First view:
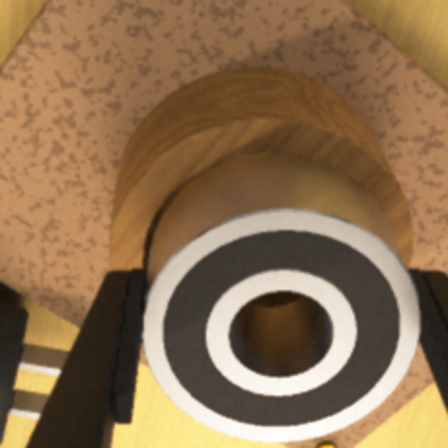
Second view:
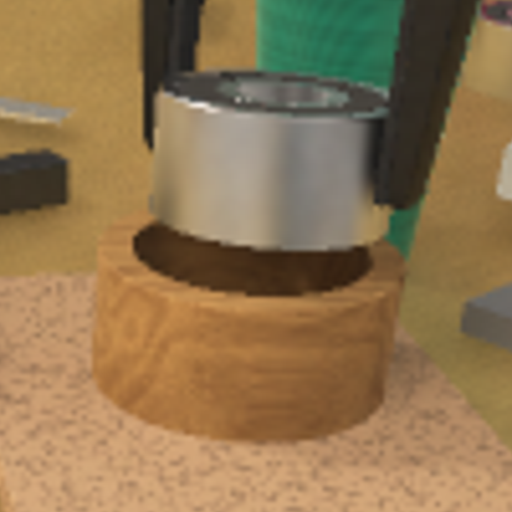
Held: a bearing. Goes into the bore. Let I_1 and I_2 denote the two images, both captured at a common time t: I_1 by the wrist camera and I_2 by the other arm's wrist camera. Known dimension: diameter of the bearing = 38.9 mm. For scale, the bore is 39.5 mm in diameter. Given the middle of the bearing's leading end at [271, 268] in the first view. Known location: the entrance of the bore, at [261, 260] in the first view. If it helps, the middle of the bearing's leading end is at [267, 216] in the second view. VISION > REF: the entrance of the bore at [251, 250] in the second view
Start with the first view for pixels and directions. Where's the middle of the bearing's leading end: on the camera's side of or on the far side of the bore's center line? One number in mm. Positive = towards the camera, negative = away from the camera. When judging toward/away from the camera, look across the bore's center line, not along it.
+1.9
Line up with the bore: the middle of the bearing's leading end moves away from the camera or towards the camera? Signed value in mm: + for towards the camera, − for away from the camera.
-1.9
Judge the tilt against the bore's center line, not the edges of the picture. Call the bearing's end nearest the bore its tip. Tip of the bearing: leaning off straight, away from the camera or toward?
Away
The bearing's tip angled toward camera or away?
away
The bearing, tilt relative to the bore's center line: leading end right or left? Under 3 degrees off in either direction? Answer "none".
none
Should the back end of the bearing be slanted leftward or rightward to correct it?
It should be slanted rightward.
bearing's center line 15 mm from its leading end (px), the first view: [279, 320]
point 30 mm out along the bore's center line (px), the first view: [283, 382]
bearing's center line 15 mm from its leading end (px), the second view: [279, 118]
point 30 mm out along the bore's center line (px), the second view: [273, 57]
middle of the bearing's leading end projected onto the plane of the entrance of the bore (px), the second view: [264, 249]
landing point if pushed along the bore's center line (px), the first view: [268, 249]
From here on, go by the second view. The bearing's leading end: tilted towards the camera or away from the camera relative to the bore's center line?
towards
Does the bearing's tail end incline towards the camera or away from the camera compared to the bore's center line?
away
